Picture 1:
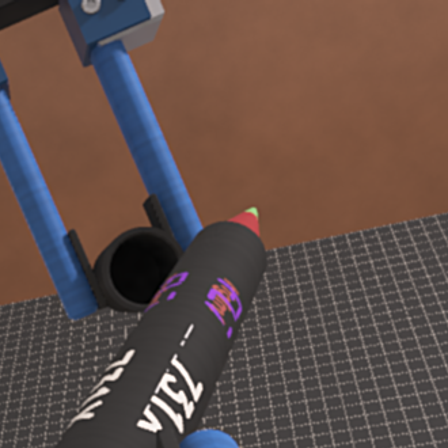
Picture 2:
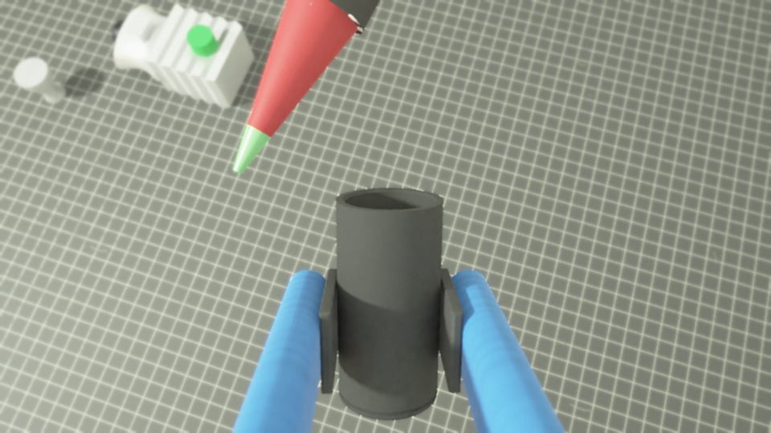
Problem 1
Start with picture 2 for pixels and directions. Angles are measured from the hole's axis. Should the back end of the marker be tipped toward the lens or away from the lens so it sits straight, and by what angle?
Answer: Toward the lens, 11°
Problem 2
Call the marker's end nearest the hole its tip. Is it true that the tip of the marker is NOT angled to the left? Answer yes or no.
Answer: no
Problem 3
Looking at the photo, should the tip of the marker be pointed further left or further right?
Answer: It should be pointed further right.
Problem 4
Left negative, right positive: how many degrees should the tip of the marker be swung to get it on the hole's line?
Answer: 30°
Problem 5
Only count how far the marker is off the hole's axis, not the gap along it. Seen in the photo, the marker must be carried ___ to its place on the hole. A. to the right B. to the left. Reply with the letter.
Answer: A
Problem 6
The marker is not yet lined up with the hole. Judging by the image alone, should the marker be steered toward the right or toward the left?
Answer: Toward the right
